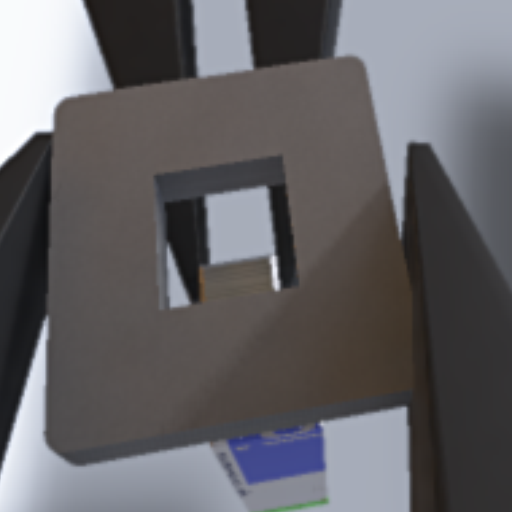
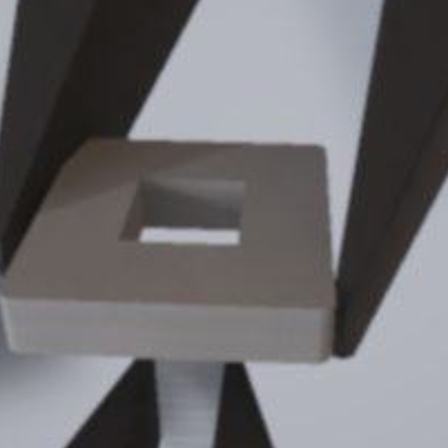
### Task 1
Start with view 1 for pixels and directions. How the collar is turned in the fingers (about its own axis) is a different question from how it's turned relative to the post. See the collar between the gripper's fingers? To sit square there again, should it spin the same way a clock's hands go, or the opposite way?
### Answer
It should spin the same way as a clock's hands, by 11°.
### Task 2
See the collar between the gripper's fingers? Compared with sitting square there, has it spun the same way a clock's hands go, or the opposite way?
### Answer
It has spun the opposite way to a clock's hands, by 11°.
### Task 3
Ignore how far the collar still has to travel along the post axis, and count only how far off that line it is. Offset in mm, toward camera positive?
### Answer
-1.6 mm
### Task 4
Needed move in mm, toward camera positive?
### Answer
1.6 mm
